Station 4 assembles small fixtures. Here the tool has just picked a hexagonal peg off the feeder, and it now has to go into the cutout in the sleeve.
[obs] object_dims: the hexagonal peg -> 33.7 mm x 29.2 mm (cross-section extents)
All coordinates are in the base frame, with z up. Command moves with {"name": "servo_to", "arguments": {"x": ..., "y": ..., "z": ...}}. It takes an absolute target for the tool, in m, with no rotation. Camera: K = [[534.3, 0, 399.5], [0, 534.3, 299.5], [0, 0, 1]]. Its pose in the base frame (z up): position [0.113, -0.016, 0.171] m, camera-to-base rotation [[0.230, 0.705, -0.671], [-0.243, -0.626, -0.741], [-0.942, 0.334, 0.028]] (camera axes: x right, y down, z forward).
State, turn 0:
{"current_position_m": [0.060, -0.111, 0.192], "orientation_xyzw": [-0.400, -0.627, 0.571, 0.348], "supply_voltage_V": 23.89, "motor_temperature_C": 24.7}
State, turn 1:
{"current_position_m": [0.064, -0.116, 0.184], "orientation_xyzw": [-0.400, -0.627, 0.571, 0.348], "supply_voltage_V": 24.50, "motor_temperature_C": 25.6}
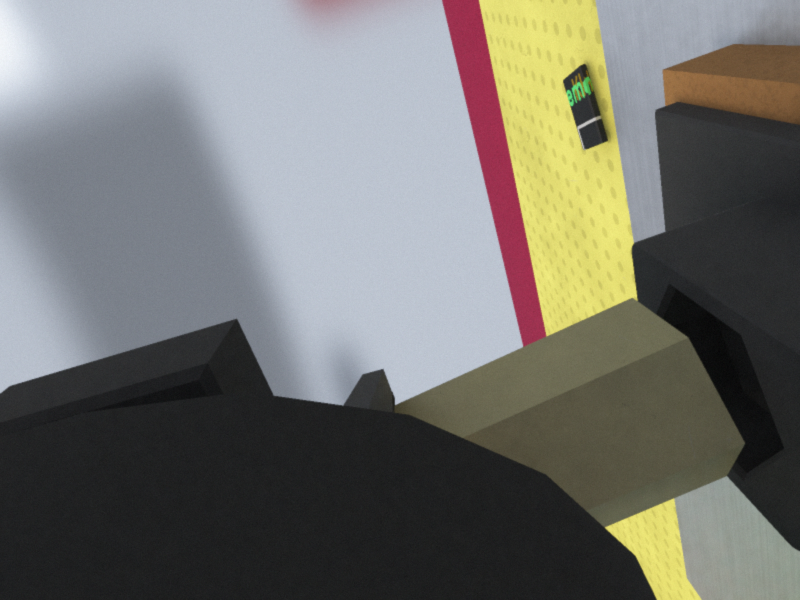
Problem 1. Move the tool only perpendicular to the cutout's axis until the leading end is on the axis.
{"name": "servo_to", "arguments": {"x": 0.064, "y": -0.117, "z": 0.184}}
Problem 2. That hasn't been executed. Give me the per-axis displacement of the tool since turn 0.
[0.004, -0.005, -0.008]
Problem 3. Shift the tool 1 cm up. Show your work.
Now at [0.064, -0.116, 0.184]
Move by [0.000, 0.000, 0.010]
x: 0.064 + 0.000 = 0.064
y: -0.116 + 0.000 = -0.116
z: 0.184 + 0.010 = 0.194
Answer: {"name": "servo_to", "arguments": {"x": 0.064, "y": -0.116, "z": 0.194}}
